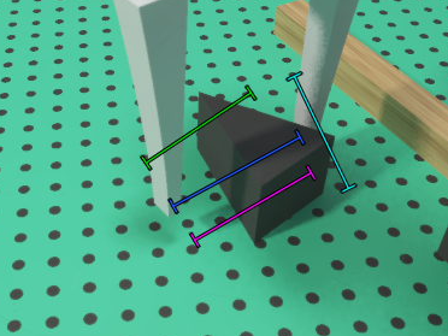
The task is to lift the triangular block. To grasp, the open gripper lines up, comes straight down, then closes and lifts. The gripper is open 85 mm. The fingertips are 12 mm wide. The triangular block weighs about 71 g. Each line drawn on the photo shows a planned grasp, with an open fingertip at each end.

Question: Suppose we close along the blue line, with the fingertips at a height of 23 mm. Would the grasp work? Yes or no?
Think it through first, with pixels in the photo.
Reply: Open fingertips: (173, 206) and (299, 137)
Way in: clear.
The fingers overlap it by 19 mm from their tips.
Width at the pads: 37 mm
Once gripped, the pads press on it about 20° from head-on.
Weight: about 71 g
Center of mass: (259, 165), 2 mm horizontally from the middle of where it's gripped
The pads can hold that.
Answer: Yes
